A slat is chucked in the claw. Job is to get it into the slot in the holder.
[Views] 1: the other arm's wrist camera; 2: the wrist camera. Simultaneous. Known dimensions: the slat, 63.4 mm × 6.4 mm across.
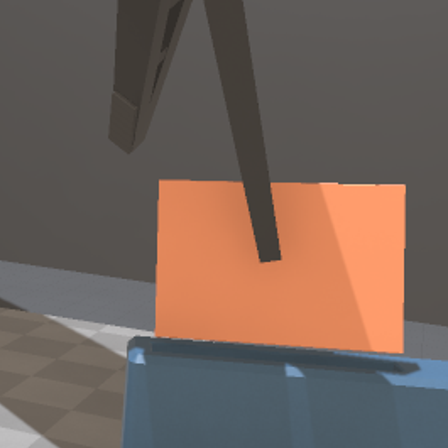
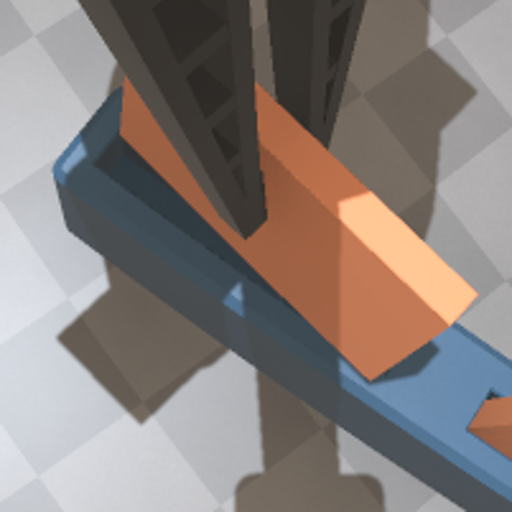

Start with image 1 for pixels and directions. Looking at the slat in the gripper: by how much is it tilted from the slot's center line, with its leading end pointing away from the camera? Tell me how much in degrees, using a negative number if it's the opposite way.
-5

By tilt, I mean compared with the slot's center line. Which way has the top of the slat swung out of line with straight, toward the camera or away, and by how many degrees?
Away from the camera, 5°

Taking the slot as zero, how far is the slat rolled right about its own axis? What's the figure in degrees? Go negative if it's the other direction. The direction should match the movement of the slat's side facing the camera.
-10
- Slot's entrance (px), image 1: x=274, y=356
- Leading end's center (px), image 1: x=274, y=343
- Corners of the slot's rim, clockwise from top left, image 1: x=151, y=342, x=394, y=362, x=405, y=371, x=152, y=350
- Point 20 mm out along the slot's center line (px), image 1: x=280, y=283
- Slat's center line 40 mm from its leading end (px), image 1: x=277, y=194
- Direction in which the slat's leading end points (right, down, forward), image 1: [-0.03, 1.00, -0.04]
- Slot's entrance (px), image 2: x=252, y=250
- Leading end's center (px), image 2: x=254, y=245
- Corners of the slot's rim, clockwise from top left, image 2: x=123, y=127, x=411, y=334, x=385, y=372, x=94, y=163
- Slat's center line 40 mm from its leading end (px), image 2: x=296, y=160
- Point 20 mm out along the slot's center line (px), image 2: x=267, y=226
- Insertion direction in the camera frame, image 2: [-0.16, 0.31, 0.94]
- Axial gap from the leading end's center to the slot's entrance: 4 mm
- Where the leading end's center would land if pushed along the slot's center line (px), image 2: x=251, y=248
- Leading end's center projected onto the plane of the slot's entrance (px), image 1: x=273, y=356
